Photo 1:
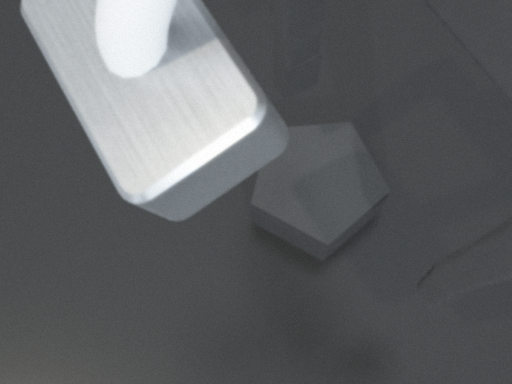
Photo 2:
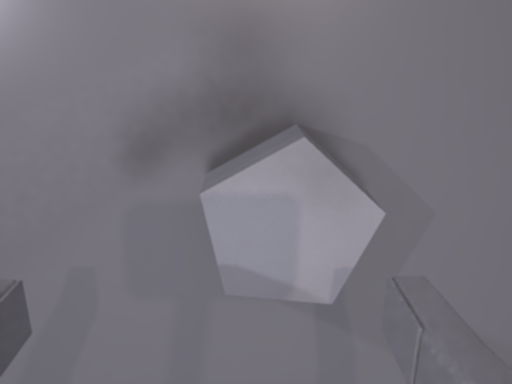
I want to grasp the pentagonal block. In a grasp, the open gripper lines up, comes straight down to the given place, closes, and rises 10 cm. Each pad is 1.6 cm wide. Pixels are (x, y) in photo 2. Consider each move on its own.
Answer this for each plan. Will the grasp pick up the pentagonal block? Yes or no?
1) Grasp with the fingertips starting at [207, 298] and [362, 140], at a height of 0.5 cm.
Yes
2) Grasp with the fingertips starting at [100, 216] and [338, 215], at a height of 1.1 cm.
No
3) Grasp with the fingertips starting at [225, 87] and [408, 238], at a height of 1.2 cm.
Yes
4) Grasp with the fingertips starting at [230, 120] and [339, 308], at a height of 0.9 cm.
Yes
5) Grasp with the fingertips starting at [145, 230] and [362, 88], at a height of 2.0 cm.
Yes
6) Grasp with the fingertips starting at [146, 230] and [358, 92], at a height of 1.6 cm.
Yes
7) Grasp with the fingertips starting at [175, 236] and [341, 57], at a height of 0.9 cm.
No
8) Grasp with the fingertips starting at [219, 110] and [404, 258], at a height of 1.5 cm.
Yes
